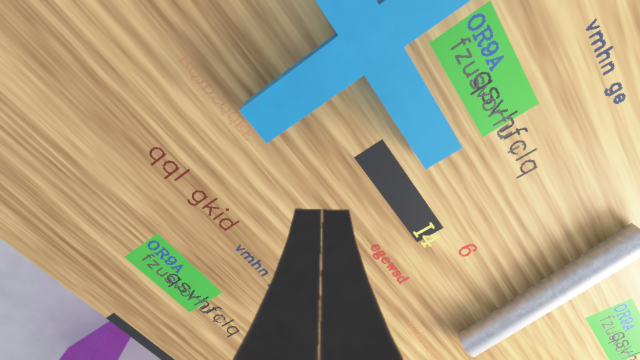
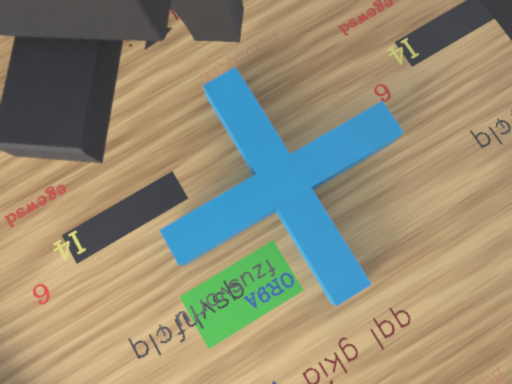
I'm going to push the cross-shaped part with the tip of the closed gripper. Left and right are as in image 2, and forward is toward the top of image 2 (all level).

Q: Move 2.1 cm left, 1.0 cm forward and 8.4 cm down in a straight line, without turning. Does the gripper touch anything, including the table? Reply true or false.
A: false
